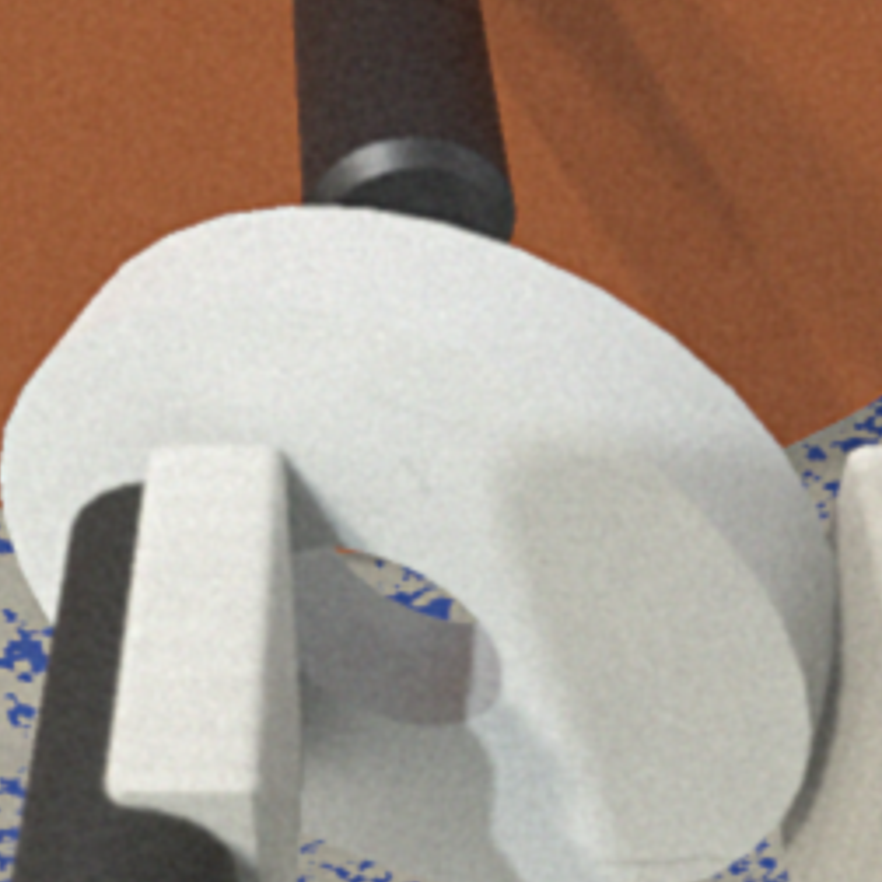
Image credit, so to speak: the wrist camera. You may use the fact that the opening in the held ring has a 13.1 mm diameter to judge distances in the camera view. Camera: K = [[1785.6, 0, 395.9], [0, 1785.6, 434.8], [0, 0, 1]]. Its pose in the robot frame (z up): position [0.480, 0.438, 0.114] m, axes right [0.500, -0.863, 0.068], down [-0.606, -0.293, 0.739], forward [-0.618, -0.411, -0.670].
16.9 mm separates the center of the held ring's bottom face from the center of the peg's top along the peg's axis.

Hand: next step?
Tilt the held ring's back end 25° to the right and 4° away from the viewer, pivoting on its leading end. Shift the held ring 0.7 mm to the right and 6.3 mm toward the viewer. Then push it straight on.
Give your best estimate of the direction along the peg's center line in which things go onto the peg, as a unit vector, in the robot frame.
[0.00, 0.00, -1.00]
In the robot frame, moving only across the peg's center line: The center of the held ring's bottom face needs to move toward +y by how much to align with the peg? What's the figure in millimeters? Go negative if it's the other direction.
3.1
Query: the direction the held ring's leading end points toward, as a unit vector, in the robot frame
[0.19, -0.39, -0.90]
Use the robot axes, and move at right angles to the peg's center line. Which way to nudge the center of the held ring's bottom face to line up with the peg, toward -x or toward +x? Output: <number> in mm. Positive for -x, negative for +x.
-5.6
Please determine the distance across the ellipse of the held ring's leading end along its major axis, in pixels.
824 px
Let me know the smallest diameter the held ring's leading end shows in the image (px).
513 px
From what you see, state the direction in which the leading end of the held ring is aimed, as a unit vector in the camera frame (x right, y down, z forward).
[0.37, -0.67, 0.65]
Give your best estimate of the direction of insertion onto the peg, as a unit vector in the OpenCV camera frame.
[-0.07, -0.74, 0.67]
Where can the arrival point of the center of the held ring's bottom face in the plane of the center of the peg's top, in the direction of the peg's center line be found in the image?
(408, 317)
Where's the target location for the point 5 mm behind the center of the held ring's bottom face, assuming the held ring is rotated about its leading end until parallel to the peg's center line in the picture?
(439, 614)
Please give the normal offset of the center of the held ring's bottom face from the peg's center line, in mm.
6.4 mm
